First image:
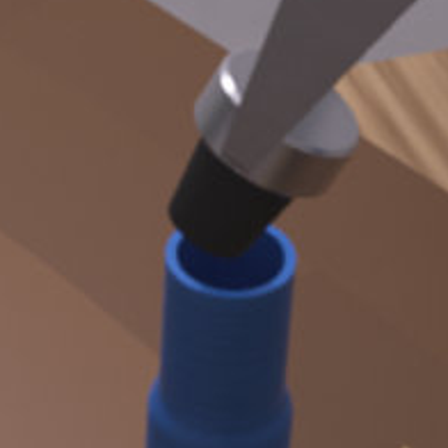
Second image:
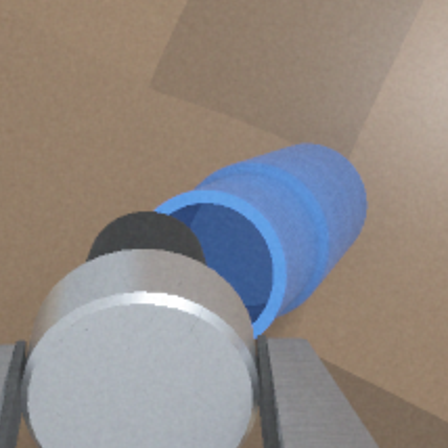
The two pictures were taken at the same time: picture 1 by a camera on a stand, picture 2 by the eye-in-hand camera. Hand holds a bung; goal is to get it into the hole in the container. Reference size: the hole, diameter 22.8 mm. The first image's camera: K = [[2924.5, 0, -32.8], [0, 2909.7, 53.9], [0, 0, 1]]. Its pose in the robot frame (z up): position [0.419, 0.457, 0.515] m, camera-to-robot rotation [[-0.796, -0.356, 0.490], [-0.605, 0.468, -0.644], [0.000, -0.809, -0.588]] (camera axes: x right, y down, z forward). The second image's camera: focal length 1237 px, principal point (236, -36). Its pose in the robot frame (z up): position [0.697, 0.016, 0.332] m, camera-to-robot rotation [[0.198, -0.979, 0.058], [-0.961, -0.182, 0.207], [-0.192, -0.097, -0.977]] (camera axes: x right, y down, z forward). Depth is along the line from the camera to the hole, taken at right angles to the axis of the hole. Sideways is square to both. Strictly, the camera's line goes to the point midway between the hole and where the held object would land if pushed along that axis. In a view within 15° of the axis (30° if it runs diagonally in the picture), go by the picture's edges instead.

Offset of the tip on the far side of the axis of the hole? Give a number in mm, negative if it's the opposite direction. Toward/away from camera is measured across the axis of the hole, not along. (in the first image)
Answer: -6

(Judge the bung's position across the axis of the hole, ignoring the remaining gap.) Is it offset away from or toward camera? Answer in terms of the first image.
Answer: Toward

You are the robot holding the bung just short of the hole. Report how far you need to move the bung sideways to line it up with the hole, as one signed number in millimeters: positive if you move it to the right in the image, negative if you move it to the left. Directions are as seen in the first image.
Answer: +5 mm

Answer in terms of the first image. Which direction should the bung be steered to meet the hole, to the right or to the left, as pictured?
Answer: It should be steered to the right.

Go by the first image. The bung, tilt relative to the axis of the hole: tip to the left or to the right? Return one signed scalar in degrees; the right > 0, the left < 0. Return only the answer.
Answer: -26

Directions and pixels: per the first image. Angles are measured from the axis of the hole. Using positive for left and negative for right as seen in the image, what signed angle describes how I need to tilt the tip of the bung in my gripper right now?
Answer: -26°

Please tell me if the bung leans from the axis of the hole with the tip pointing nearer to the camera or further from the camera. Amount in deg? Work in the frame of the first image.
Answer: 5 degrees nearer

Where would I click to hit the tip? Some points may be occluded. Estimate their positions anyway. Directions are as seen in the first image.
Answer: (207, 226)

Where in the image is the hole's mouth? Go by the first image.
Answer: (230, 255)

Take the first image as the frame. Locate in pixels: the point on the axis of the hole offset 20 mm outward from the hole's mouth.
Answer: (235, 179)

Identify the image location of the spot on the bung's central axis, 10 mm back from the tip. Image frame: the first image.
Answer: (231, 191)

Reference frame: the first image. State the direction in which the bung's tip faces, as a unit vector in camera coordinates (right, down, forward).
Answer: [-0.44, 0.75, 0.50]

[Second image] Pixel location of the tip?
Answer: (146, 263)

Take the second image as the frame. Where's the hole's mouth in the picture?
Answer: (206, 271)

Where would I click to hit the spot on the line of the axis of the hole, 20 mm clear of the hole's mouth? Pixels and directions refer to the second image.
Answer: (177, 291)

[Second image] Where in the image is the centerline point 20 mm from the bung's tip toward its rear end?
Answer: (143, 335)

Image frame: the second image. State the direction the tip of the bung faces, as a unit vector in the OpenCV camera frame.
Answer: [-0.05, -0.29, 0.96]

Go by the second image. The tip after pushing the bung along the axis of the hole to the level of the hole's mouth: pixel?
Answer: (165, 253)

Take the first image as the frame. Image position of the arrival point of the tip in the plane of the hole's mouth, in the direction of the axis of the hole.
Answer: (204, 271)

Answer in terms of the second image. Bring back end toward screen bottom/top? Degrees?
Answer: Toward screen top, 26°

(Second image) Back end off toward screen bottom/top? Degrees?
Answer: Toward screen bottom, 26°

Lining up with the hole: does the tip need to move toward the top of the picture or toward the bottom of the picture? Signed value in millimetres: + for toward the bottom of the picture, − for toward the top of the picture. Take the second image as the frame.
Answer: 6

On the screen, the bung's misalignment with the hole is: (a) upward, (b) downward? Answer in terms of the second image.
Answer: (a) upward
